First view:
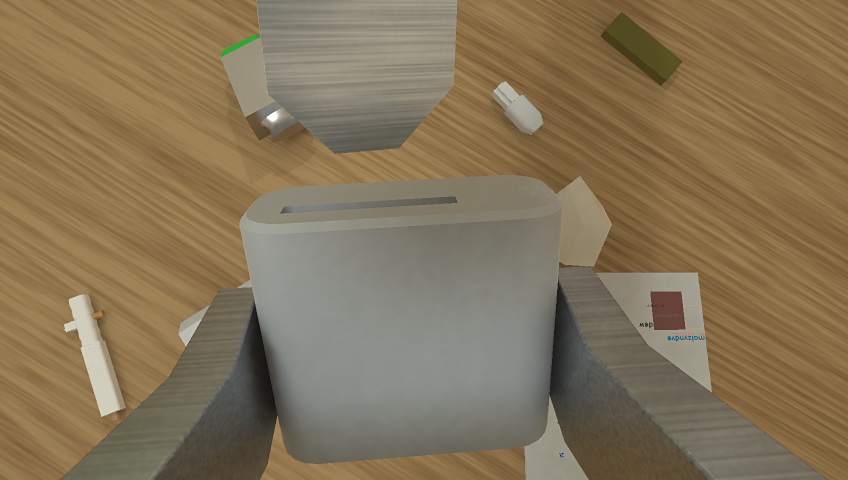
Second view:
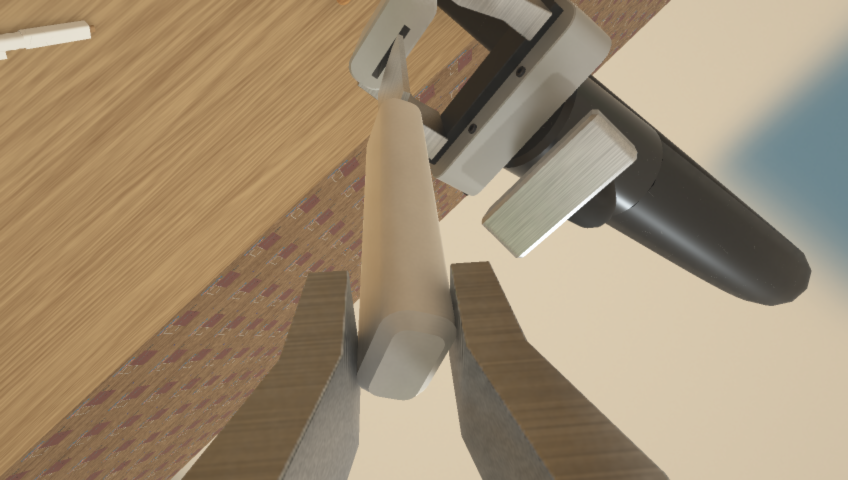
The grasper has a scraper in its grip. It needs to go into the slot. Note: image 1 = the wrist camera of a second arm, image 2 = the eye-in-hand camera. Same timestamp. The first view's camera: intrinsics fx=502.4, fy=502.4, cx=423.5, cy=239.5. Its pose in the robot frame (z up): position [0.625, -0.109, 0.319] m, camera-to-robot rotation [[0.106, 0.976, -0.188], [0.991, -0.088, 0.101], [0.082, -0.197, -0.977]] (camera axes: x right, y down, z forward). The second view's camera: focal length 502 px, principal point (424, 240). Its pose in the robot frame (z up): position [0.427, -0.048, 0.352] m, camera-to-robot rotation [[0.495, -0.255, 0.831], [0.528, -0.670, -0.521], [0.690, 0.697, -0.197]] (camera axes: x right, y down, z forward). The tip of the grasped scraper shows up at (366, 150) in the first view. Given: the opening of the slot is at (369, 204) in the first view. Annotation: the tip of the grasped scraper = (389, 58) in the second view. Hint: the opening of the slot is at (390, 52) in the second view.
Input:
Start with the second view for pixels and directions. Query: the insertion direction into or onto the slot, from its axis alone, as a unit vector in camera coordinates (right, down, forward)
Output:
[0.02, -0.60, 0.80]
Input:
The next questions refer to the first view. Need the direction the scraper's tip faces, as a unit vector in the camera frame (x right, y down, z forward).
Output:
[-0.02, 0.89, 0.46]
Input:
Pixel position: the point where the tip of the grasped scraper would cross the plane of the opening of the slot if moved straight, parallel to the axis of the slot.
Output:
(371, 205)
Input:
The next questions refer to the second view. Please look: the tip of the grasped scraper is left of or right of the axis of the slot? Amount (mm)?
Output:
Right, 0.3 mm
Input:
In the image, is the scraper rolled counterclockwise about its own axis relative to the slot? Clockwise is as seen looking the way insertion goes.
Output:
Yes
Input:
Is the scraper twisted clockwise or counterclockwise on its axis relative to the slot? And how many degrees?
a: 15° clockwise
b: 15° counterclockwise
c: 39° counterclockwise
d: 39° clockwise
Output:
b
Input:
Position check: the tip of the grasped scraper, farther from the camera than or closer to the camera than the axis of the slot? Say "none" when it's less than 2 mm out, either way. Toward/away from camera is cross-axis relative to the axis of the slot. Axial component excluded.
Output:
none
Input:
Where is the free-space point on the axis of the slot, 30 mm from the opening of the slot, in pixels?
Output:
(384, 79)
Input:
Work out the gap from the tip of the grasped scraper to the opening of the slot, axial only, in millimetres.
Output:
7.8 mm
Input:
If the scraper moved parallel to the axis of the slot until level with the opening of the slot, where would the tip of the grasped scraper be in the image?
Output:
(391, 52)
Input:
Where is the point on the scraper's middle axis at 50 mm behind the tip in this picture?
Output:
(392, 110)
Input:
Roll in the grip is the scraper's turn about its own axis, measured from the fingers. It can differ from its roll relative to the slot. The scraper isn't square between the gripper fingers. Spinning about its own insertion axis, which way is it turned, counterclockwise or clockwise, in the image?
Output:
clockwise
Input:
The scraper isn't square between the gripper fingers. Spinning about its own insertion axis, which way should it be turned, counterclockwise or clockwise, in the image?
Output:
counterclockwise
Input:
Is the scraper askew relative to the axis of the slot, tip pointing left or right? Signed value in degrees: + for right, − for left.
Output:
-5
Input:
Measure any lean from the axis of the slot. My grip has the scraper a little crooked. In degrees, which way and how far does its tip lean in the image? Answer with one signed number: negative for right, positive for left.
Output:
5°
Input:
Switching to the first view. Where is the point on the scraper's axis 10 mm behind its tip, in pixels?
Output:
(363, 71)
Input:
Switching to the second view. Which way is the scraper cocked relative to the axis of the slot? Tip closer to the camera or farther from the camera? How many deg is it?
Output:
Farther, 1°
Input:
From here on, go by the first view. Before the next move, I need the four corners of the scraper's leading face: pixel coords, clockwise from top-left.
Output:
(333, 151), (396, 146), (399, 148), (334, 153)
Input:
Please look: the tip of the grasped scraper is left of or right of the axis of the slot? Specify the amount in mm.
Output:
Right, 0.2 mm
